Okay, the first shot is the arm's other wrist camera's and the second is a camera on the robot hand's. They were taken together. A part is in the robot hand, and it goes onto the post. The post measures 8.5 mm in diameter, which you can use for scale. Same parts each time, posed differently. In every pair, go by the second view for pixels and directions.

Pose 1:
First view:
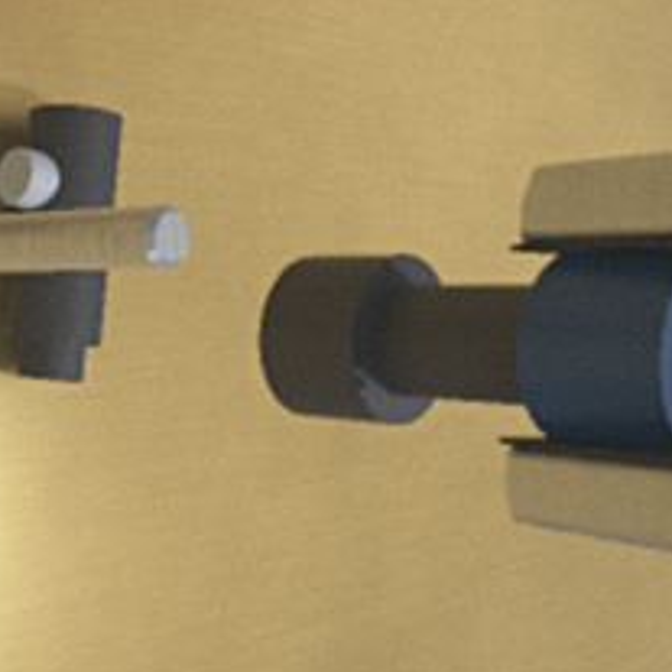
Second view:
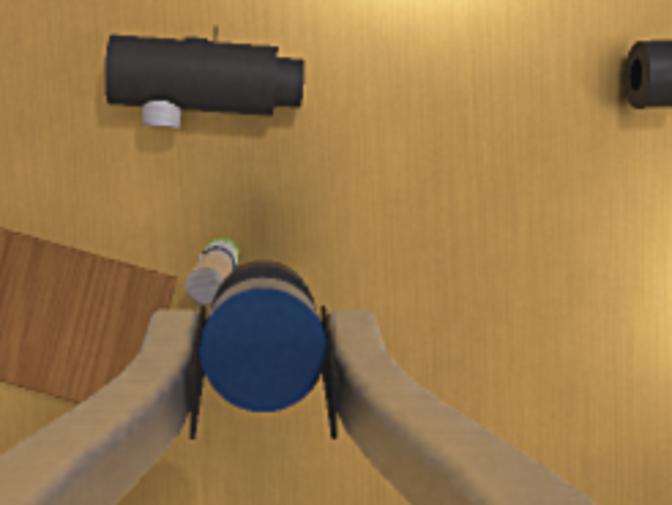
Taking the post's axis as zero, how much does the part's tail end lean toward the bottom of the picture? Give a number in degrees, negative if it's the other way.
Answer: 0.0

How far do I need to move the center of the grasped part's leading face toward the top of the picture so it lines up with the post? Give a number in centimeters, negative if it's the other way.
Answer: +0.15

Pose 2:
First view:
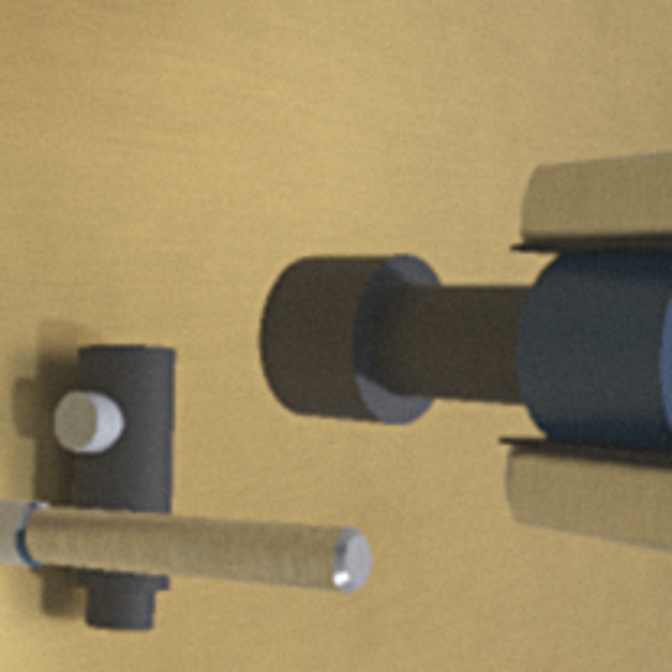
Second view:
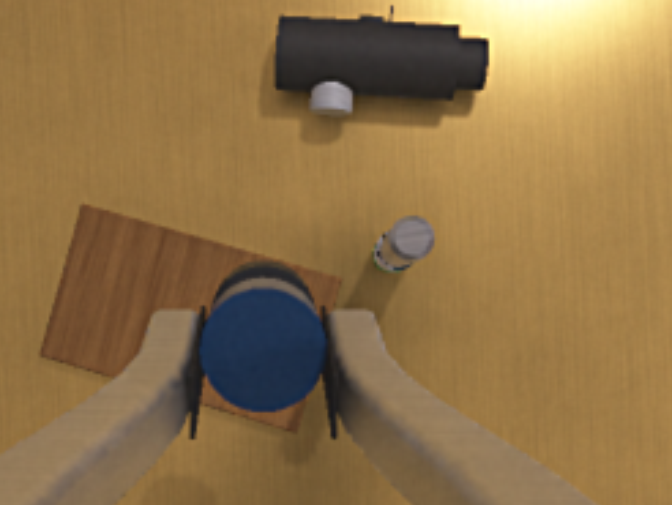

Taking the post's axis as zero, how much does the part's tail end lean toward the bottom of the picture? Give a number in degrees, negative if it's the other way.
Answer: +6.4

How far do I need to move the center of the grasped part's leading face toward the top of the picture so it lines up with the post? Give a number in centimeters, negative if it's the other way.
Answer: +1.34

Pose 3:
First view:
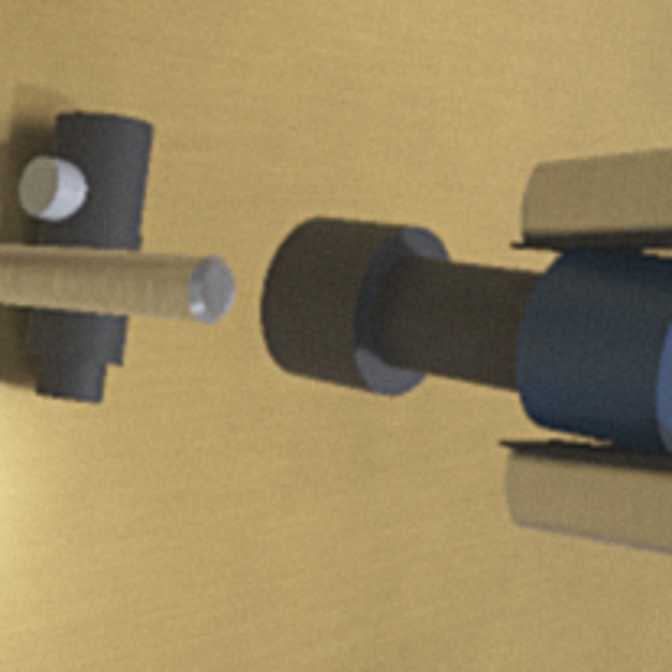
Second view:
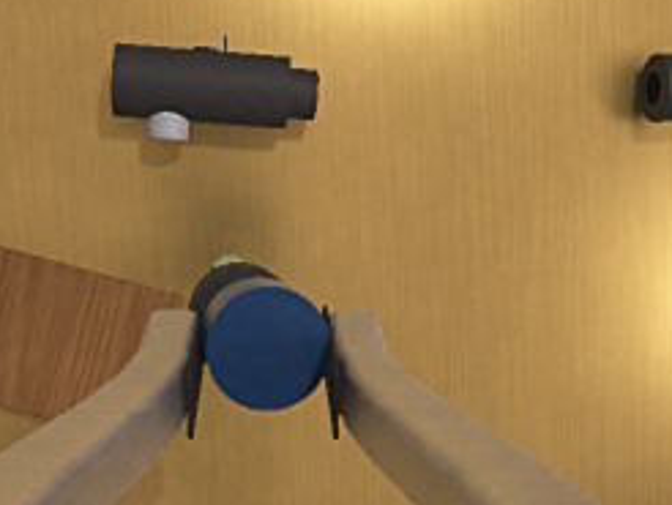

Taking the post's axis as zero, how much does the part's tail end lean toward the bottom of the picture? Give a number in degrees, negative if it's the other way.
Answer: -0.4

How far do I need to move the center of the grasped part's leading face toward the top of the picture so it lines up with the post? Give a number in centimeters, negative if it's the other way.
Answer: -0.18

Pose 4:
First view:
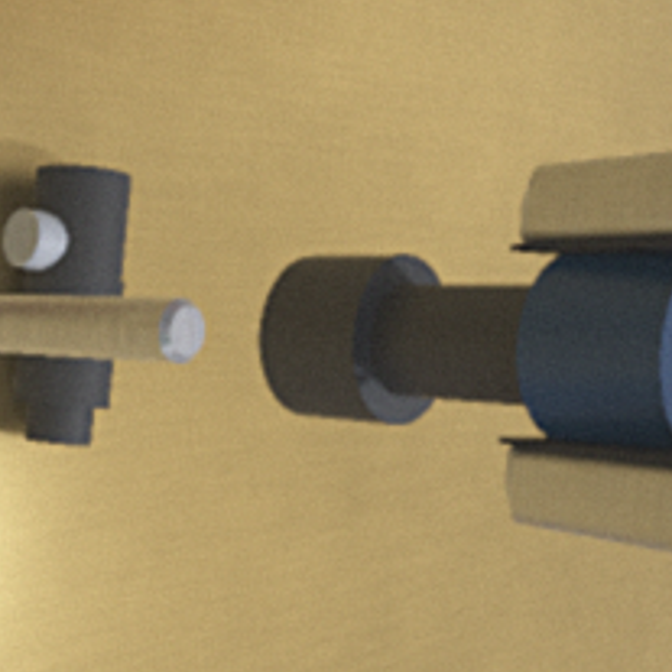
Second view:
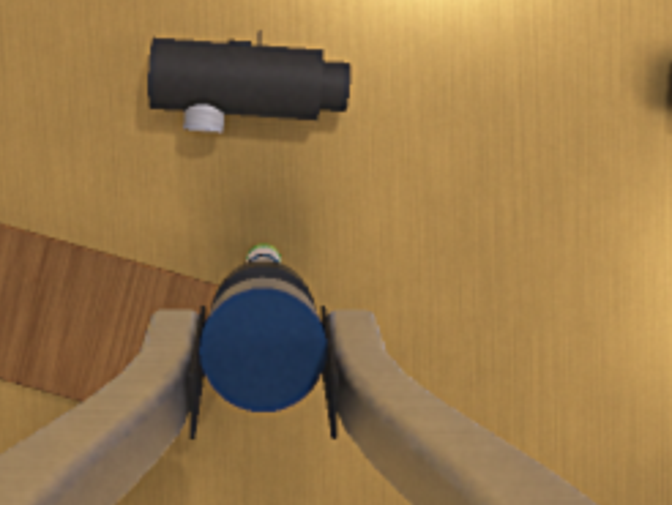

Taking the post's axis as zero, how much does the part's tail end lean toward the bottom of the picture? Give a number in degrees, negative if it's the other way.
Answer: 0.0

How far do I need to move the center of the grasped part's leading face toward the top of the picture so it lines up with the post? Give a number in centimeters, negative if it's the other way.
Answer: 0.00

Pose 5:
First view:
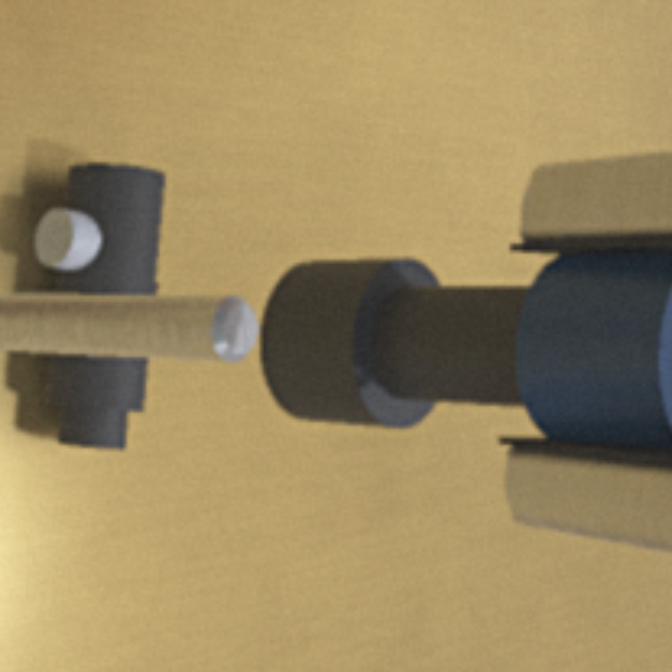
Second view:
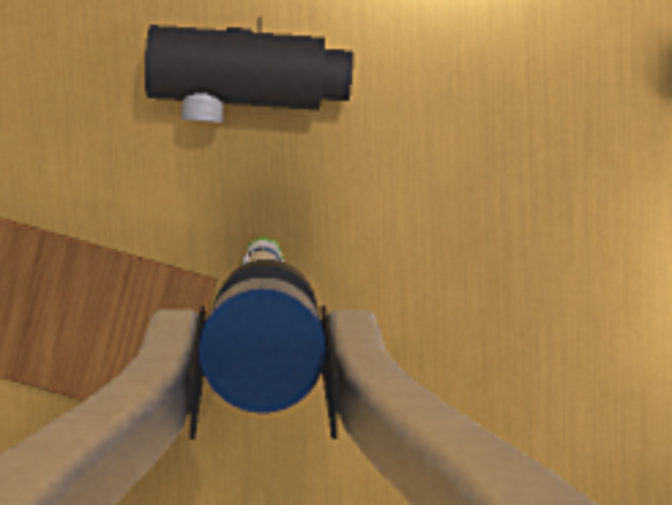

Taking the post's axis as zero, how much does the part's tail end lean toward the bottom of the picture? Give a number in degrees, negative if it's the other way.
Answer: +0.2

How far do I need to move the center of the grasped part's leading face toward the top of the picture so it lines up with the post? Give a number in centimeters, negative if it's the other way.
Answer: +0.18
